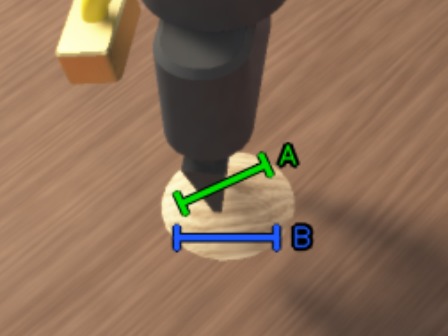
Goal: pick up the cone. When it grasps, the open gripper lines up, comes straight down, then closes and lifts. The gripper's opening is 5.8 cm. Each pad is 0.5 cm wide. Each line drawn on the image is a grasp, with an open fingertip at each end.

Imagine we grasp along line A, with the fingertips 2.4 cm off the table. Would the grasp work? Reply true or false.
false
